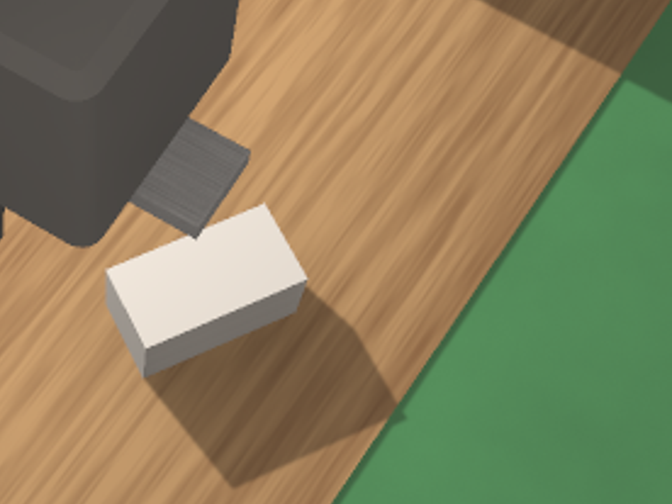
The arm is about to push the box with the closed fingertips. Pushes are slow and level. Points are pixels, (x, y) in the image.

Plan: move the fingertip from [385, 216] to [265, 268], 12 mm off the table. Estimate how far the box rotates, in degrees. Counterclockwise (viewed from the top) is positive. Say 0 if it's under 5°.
0
